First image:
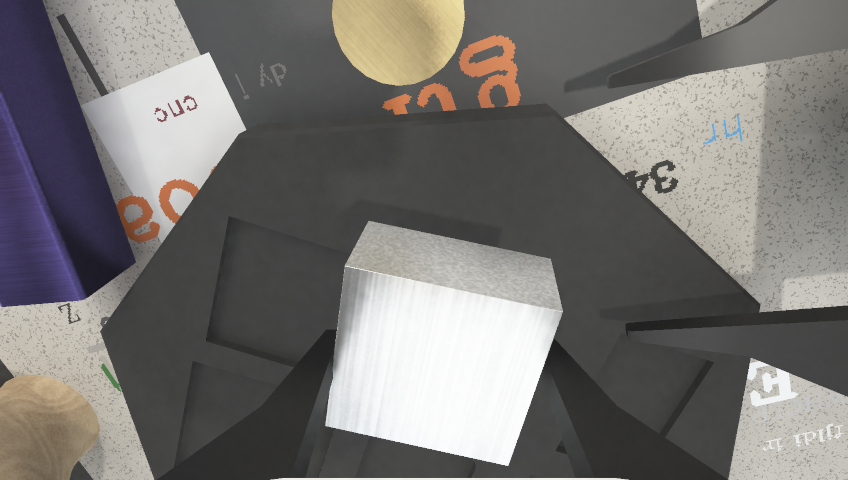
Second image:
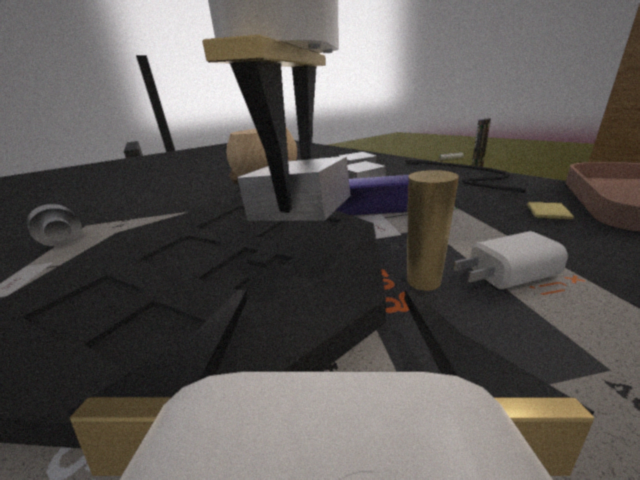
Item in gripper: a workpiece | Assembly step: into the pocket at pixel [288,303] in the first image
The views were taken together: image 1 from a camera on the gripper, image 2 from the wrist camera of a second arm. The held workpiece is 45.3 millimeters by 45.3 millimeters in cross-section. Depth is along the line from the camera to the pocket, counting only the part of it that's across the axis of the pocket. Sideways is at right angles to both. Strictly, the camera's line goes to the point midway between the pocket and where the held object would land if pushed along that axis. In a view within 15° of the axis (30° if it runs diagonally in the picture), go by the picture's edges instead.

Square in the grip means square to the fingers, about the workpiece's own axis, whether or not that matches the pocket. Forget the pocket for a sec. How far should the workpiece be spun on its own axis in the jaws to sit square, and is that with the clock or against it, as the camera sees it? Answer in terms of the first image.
10 degrees against the clock
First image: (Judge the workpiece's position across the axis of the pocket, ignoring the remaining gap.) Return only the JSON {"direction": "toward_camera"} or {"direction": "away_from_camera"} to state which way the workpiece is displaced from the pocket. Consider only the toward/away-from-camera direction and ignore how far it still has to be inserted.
{"direction": "toward_camera"}
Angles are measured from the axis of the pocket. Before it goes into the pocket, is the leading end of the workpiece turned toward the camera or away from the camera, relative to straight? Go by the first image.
toward
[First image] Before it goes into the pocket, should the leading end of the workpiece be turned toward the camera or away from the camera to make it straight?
away
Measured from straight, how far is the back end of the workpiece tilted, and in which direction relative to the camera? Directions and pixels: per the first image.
4°, away from the camera
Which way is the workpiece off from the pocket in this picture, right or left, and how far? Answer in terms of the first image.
Right, 44 mm
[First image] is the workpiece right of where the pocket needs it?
yes
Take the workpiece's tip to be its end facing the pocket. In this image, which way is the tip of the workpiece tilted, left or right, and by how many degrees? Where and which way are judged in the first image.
Right, 2 degrees
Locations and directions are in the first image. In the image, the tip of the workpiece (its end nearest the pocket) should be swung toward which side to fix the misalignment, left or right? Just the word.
left
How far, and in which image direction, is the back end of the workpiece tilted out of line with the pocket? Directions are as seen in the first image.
2° to the left
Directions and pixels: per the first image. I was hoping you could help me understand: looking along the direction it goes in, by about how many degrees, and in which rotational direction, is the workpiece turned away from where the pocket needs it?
8° counterclockwise
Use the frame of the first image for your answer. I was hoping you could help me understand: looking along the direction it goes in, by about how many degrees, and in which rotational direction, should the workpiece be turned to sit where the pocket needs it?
8° clockwise
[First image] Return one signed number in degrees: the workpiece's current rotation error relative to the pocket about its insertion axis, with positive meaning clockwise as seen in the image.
-8
